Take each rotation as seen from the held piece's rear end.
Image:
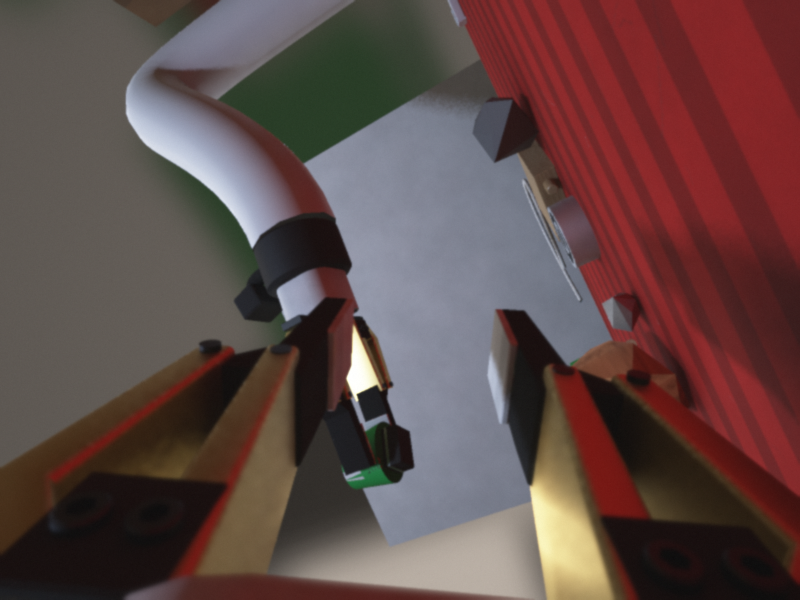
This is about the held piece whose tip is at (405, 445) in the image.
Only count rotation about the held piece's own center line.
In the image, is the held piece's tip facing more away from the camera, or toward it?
Toward

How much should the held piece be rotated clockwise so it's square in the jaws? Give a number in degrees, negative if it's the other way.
28
